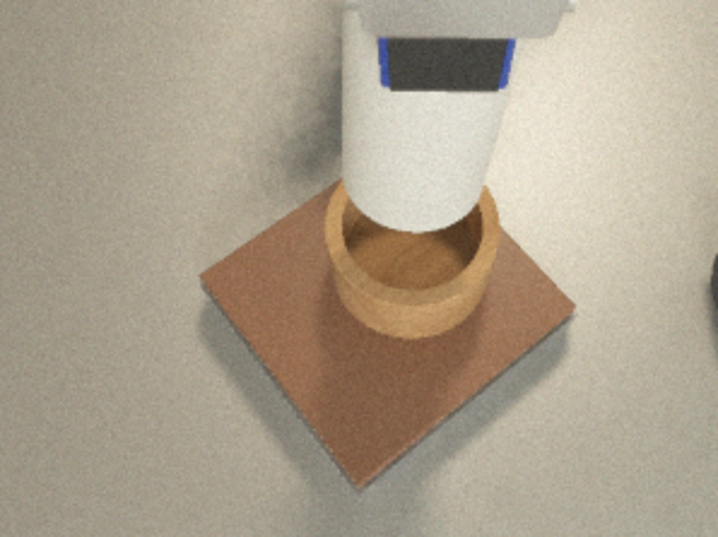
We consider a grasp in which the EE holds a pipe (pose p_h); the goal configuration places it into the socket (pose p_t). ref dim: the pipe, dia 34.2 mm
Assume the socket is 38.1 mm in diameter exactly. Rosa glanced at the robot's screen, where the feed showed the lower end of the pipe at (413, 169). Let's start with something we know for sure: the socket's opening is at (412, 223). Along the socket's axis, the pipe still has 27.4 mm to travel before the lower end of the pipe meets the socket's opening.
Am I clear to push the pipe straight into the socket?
Not yet. Tilt the pipe's tail end 3.0 degrees to the left and 5.3 degrees nearer to the camera, pivoting on its bottom. Then slide it straight in.
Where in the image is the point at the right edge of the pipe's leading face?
(484, 175)
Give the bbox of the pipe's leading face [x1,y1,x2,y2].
[341, 113, 484, 231]
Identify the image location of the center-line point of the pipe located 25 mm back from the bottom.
(423, 102)
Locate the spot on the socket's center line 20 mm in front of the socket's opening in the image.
(414, 189)
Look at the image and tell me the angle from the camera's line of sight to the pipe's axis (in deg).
34.7 degrees
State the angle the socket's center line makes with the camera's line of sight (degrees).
25.4 degrees
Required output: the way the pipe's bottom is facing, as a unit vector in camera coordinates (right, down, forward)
[-0.09, 0.49, 0.87]
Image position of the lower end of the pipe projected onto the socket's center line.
(415, 174)
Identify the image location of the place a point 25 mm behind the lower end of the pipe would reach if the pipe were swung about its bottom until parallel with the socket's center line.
(416, 111)
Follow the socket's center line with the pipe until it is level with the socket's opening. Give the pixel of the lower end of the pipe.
(411, 219)
